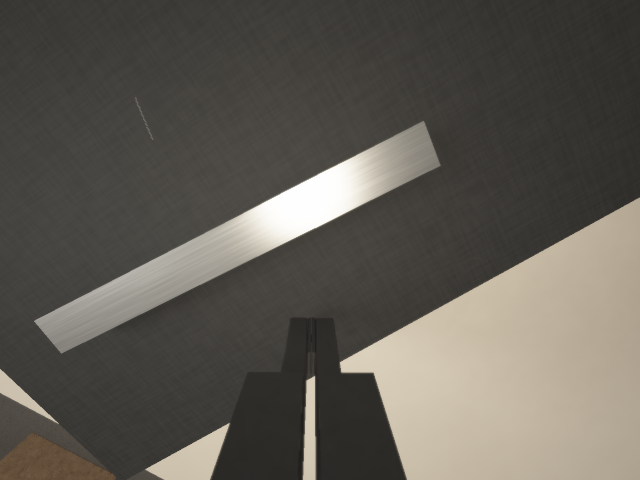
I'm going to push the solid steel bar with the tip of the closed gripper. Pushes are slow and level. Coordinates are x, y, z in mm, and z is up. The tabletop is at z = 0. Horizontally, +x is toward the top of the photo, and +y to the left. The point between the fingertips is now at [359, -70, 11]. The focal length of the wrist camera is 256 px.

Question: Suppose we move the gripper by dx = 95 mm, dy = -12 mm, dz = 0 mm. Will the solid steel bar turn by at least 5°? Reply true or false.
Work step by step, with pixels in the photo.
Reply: The push goes from [311, 326] to [335, 141].
In the photo, it goes mostly up.
The center of mass is at [234, 241].
The push's line passes right of the center of mass.
Pushing up, right of the center of mass, turns it counterclockwise.
Answer: true
